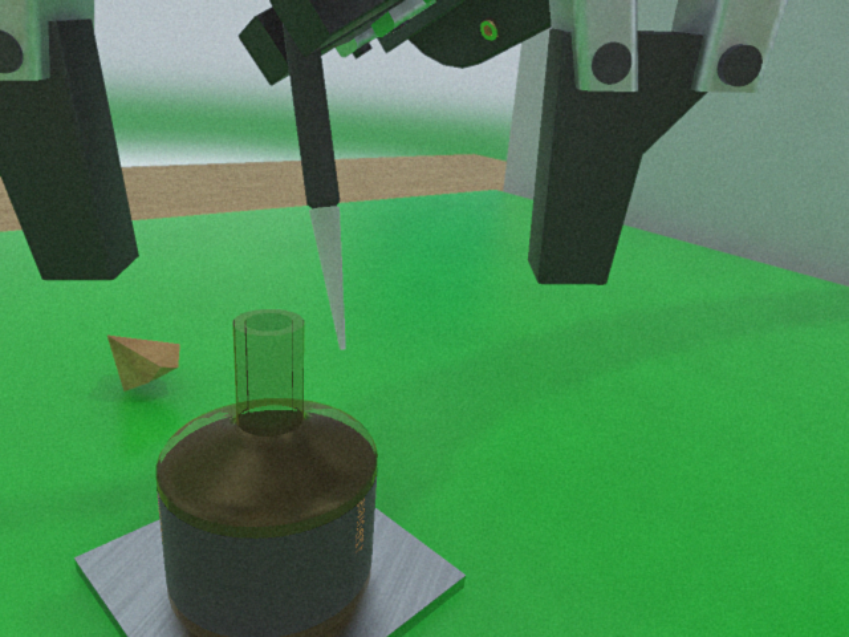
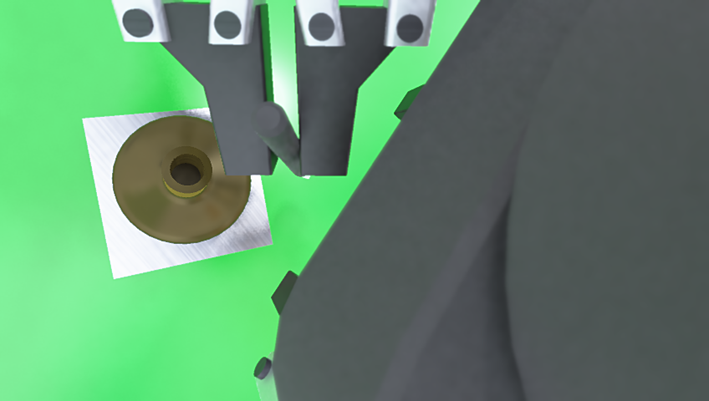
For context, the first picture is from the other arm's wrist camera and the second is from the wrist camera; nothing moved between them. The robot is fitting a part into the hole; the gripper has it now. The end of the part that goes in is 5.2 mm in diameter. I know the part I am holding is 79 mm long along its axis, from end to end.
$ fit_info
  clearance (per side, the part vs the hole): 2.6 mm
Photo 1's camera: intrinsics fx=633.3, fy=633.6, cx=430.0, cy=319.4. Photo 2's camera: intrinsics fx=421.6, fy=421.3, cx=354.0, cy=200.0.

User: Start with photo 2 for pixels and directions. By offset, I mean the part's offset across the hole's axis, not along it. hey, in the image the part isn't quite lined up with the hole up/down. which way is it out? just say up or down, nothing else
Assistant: down

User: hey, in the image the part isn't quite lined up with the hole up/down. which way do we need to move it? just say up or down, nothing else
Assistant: up

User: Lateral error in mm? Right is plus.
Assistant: 38.1 mm

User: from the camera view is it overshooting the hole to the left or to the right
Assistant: to the right

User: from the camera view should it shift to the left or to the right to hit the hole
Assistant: to the left

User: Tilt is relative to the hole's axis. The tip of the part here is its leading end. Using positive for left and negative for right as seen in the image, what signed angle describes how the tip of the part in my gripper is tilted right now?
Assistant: -21°

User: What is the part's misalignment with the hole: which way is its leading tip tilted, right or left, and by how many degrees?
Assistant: Right, 21 degrees

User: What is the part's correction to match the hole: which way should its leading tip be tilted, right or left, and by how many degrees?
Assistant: Left, 21 degrees
